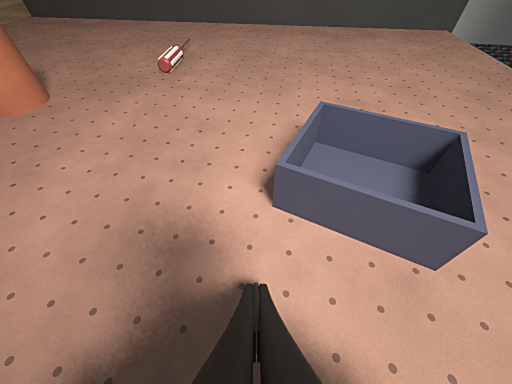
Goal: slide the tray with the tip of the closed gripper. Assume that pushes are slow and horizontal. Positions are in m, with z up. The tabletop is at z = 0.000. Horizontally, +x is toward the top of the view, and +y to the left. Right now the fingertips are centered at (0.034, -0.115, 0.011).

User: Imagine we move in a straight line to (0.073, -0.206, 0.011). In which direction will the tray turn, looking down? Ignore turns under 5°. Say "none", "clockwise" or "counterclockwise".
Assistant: counterclockwise

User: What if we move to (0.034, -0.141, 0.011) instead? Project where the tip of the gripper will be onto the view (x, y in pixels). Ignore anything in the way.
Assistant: (309, 293)

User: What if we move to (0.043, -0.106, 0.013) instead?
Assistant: (235, 271)

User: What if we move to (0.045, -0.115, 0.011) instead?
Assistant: (256, 269)

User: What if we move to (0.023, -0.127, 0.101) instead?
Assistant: (337, 149)

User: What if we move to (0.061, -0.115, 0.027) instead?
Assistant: (256, 225)
